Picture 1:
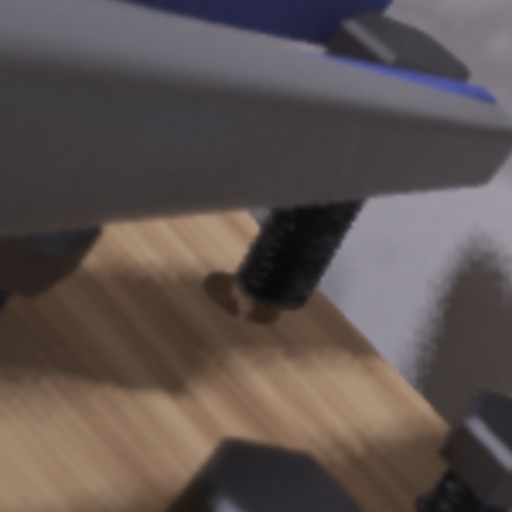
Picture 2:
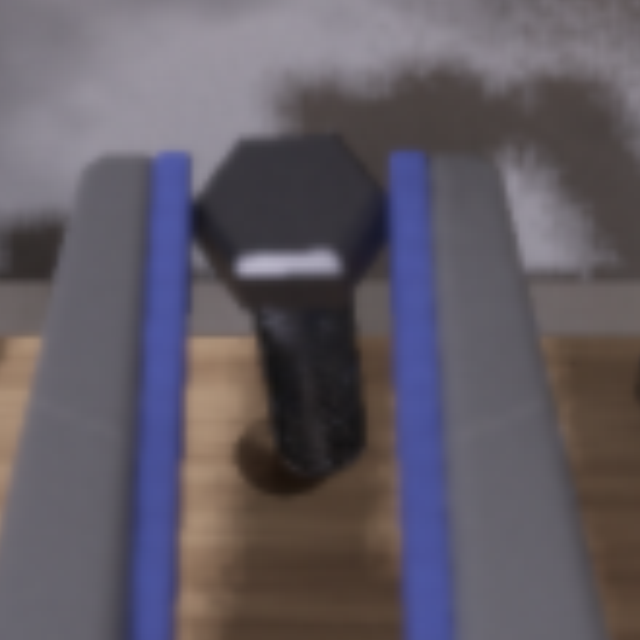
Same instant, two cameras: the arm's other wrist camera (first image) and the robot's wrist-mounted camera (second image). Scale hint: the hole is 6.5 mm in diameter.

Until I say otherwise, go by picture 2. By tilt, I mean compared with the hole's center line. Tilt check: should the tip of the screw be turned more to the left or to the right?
left
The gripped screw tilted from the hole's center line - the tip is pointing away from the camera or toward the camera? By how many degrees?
4° away
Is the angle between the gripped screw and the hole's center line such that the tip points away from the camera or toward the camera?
Away
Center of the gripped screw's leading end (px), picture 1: [269, 290]
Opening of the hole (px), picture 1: [242, 297]
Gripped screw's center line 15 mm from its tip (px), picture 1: [354, 143]
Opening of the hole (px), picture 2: [285, 453]
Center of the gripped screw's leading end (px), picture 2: [321, 438]
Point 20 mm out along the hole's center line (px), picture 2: [285, 249]
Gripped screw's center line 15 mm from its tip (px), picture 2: [301, 298]
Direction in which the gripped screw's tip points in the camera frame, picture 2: [0.08, 0.63, 0.78]
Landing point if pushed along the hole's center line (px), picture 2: [320, 465]
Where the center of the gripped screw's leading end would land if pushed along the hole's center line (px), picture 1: [250, 316]
